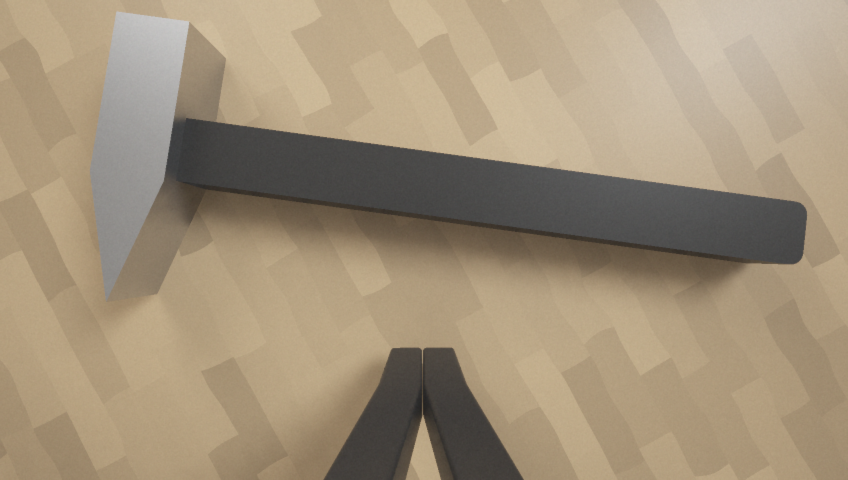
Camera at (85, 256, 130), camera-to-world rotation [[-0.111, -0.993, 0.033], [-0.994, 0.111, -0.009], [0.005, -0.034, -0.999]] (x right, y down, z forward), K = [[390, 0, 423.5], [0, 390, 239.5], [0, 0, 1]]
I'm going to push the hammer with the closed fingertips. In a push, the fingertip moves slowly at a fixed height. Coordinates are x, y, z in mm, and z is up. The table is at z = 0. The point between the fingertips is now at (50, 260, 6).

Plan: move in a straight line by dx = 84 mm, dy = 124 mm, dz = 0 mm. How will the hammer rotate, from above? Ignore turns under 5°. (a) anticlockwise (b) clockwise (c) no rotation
b

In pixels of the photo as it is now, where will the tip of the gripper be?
(5, 144)

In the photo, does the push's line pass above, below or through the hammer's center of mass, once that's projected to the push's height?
Below it
